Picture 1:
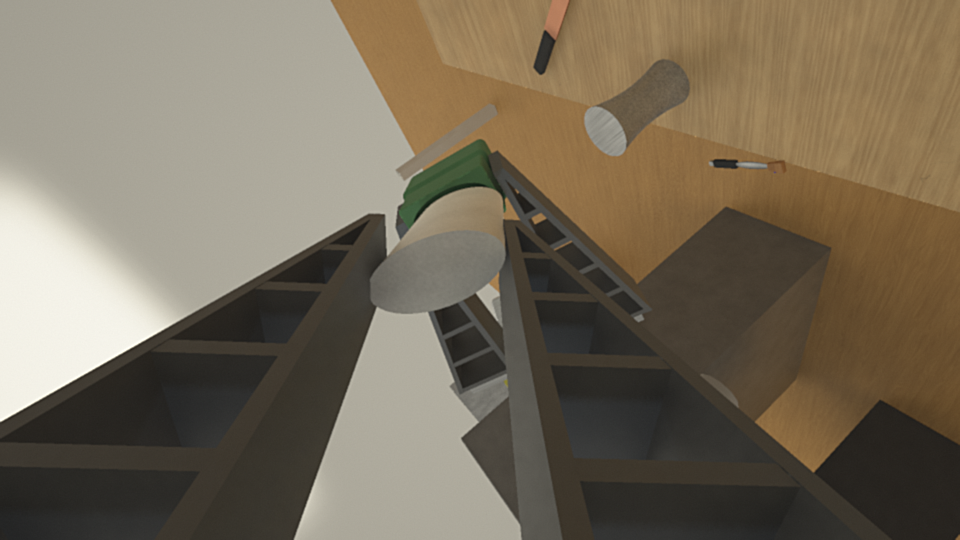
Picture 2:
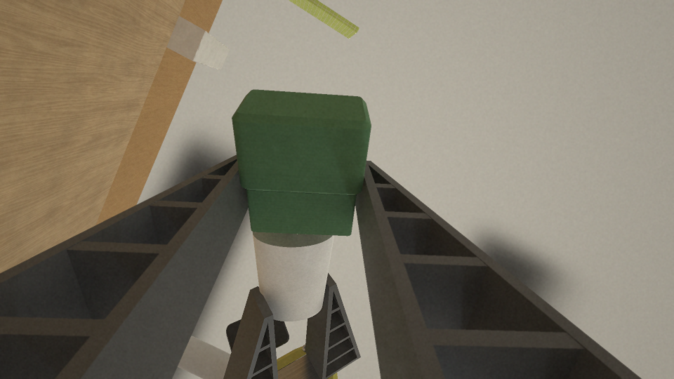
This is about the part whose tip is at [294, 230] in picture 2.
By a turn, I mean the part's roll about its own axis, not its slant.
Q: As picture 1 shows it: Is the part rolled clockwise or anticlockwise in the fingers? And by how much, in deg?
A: Anticlockwise, 25°

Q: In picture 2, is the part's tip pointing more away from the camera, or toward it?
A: Toward

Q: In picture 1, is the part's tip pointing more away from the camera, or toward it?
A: Away

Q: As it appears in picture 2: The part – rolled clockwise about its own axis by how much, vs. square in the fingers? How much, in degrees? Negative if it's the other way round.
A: 25
